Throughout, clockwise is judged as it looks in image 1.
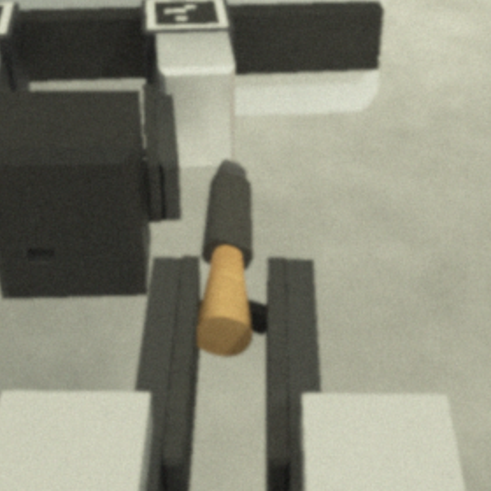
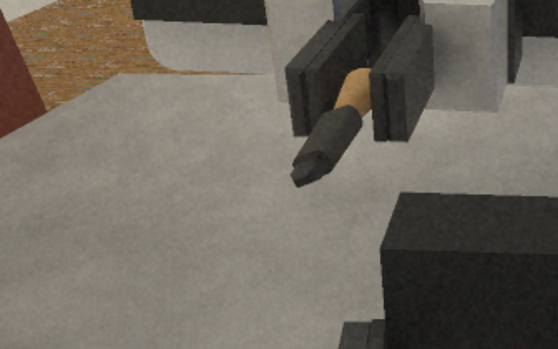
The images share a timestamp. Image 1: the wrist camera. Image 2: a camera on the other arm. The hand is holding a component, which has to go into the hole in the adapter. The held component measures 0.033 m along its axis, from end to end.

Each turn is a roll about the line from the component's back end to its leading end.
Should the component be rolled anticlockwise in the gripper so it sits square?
yes
